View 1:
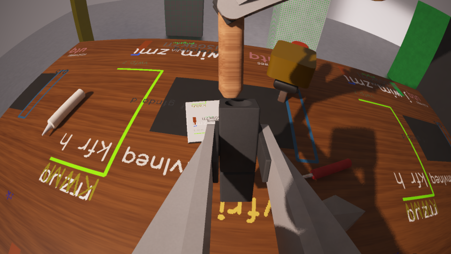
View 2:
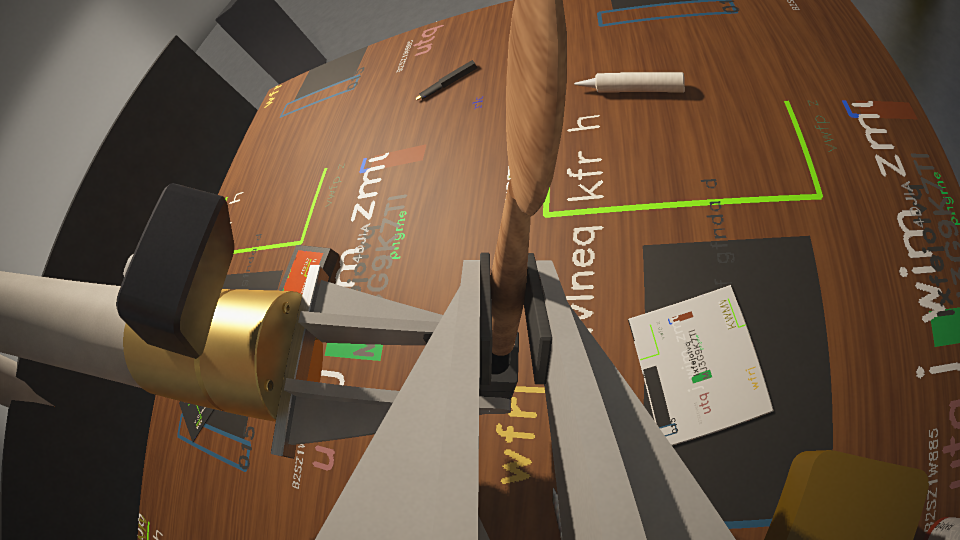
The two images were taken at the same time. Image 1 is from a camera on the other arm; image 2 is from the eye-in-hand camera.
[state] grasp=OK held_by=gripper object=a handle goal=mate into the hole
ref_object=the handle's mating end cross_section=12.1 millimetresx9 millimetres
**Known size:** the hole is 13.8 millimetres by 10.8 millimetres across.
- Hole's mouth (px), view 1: [238, 102]
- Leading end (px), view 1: [230, 96]
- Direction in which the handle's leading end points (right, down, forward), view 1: [0.00, 0.92, 0.40]
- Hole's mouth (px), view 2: [495, 355]
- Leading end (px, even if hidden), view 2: [499, 342]
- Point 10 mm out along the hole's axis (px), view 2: [496, 346]
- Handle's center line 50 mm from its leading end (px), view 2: [509, 273]
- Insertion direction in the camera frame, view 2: [0.00, 0.49, 0.87]
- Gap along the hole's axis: 2.9 mm
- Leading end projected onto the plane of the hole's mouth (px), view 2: [499, 345]
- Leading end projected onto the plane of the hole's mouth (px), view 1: [230, 102]

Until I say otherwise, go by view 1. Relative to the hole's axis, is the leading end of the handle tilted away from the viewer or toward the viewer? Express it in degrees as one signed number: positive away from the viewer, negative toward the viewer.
0

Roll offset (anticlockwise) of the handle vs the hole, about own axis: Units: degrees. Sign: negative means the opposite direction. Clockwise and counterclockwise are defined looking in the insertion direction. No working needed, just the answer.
8

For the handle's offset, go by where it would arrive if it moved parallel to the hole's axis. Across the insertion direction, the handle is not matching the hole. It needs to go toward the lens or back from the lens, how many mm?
Toward the lens, 1.2 mm.

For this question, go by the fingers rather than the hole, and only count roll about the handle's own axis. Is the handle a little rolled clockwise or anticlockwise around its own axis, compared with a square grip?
Anticlockwise
